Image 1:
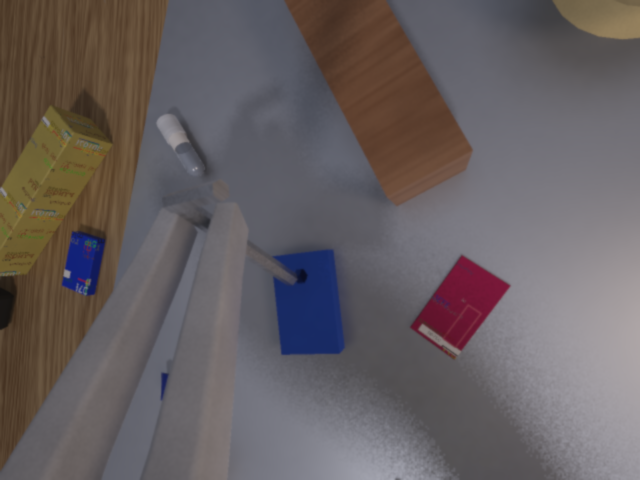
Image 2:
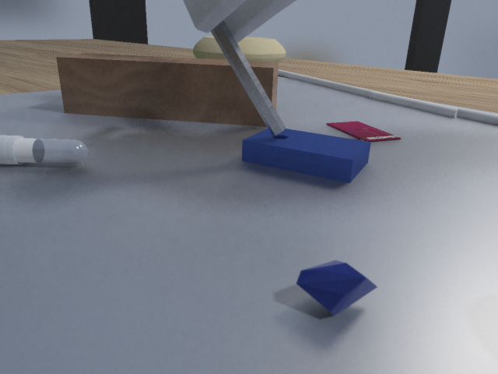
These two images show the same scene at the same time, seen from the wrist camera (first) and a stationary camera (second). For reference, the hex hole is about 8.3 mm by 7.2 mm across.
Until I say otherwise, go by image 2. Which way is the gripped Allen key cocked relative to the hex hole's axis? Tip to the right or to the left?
Right

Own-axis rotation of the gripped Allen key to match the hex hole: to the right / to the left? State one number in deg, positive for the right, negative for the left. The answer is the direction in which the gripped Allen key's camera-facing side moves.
7

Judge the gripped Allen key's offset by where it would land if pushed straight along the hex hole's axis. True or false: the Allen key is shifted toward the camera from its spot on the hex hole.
True
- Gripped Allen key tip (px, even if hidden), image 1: [292, 279]
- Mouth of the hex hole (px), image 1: [299, 276]
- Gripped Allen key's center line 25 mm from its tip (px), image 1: [260, 258]
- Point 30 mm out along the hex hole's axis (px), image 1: [274, 281]
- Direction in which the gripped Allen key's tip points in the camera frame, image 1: [0.54, 0.48, 0.70]
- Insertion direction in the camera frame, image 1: [0.32, 0.02, 0.95]
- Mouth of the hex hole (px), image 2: [279, 136]
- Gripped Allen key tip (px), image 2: [279, 132]
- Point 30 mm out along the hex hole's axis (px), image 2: [283, 73]
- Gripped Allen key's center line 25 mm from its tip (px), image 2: [252, 86]
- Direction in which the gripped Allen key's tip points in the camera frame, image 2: [0.51, 0.81, 0.29]
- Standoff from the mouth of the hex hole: 2.9 mm
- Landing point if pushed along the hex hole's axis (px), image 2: [279, 138]
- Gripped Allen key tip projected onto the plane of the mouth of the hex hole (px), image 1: [294, 279]
